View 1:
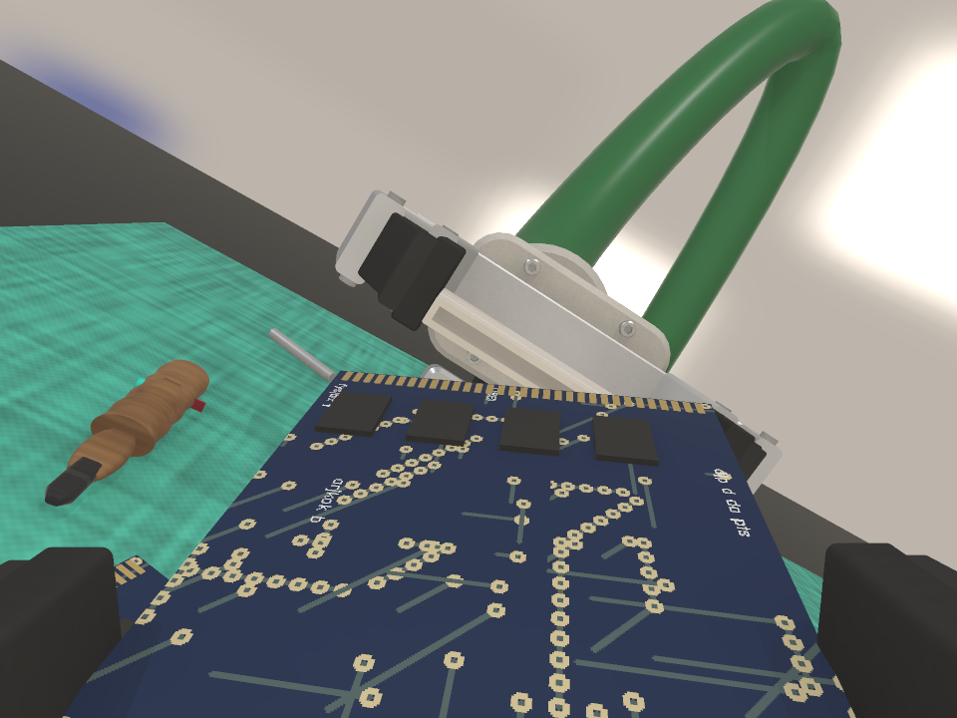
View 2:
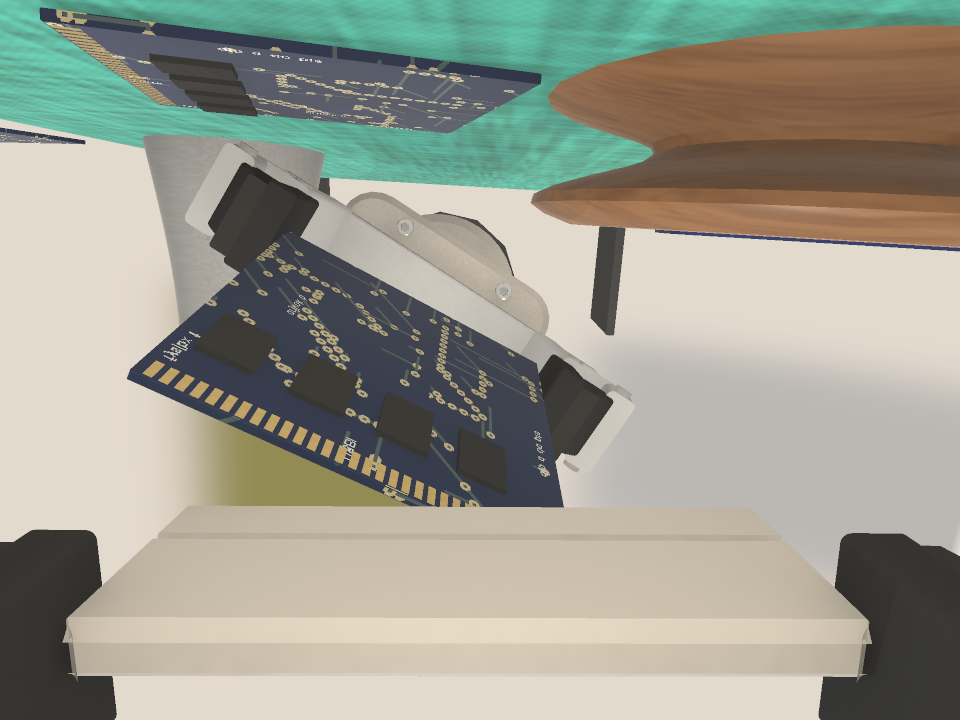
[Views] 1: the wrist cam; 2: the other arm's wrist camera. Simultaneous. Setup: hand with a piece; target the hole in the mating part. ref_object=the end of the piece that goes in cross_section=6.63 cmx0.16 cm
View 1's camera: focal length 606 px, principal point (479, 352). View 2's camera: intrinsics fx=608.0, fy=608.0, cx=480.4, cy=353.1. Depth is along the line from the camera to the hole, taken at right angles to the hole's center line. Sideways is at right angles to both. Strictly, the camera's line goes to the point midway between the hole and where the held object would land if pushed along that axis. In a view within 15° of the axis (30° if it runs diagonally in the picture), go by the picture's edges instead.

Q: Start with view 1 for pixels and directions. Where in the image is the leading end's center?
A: (519, 390)
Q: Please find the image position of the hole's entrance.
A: (585, 406)
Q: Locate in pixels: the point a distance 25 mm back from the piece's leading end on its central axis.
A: (506, 468)
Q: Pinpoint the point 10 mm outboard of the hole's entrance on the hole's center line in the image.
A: (594, 421)
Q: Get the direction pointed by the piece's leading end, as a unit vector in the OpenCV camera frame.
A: [0.13, -0.39, 0.91]
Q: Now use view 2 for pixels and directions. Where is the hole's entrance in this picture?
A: (471, 528)
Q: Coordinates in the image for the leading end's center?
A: (369, 483)
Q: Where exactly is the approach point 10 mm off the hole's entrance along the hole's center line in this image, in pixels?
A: (471, 495)
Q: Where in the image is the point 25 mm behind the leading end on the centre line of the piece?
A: (393, 393)
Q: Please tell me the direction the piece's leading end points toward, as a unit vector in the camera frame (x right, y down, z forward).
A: [0.00, 0.43, -0.90]
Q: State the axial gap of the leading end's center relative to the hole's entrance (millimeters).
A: 7
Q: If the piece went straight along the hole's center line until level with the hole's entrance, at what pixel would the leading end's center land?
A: (360, 506)
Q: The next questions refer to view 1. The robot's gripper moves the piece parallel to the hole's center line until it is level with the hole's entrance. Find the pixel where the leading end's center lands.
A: (516, 381)
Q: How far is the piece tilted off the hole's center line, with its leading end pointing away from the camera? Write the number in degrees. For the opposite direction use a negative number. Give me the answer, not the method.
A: -8.3
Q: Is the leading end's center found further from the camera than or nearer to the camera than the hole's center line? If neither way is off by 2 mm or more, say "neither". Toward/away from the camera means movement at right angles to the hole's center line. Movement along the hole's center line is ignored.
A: Nearer
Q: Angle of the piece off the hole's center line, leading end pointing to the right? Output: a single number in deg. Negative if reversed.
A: 12.6
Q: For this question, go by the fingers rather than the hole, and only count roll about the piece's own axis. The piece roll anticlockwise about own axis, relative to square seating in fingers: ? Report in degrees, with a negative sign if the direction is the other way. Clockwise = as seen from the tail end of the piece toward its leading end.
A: -1.8
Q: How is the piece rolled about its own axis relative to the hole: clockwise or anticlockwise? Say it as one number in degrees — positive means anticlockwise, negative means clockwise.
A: 29.6
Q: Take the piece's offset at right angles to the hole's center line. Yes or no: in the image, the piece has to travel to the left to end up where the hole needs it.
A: No
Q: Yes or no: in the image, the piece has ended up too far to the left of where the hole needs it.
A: Yes
